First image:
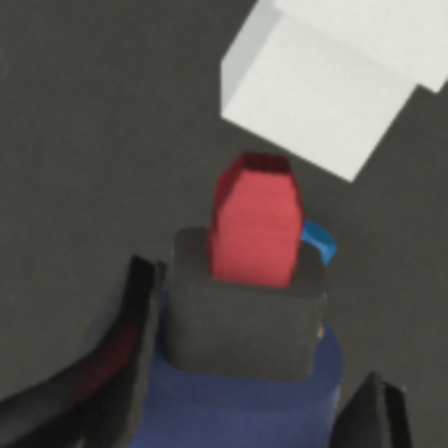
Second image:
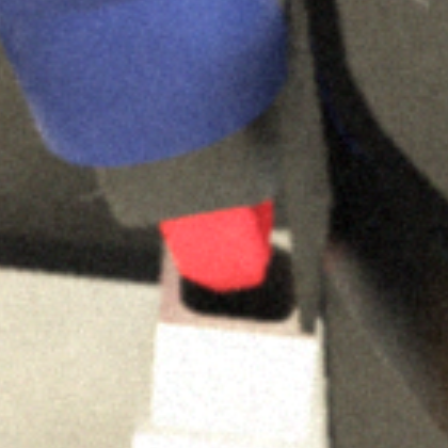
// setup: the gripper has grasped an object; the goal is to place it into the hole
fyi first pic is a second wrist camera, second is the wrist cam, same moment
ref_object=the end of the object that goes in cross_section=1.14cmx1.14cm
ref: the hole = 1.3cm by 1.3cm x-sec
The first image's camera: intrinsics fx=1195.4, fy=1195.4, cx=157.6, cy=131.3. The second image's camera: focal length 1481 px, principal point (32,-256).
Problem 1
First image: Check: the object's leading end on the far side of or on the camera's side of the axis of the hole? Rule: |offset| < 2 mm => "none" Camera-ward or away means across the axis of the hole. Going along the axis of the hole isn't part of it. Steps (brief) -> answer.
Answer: The first image: tip at (266,163), hole at (283,119)
The second image: tip at (238,269), hole at (237,278)
Let g be the gap along the axis, d the offset away from the first image's camera, and s the offset to the right in the first image
s ≈ 1.1 mm
In the first image it looks 6.1 mm out along the axis: 0.95 g - 0.32 d = 6.1
In the second image it looks 1.0 mm out along the axis: 0.74 g + 0.64 d - 0.2 s = 1.0
Solving: g = 5.1 mm, d = -4.0 mm
So: Camera's side
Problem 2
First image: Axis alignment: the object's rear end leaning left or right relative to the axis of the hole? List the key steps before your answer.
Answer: Tip at (266,163)
30 mm back along its center line: (233,353)
If it were straight, that would be at (158,332)
The difference has a component of 74.9 px right
At about 7.18 px/mm, that's 74.9 / 7.18 = 10.4 mm
Its rear end leans asin(10.4 / 30) = 20° that way, so its tip points left
So: Right
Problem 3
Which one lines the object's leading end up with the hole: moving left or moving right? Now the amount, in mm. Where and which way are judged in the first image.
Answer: 1.1 mm left
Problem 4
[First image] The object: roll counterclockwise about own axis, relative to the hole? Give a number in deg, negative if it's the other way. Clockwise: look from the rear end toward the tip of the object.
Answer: -2
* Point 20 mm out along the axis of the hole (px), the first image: (210,235)
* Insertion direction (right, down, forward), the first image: [0.47, -0.80, -0.38]
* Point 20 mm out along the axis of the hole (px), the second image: (248,147)
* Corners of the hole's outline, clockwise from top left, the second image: (187,236), (288,247), (290,322), (182,310)
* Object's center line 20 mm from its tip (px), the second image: (187,136)
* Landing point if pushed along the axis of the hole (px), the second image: (235,301)
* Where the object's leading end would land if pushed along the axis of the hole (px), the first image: (285,132)
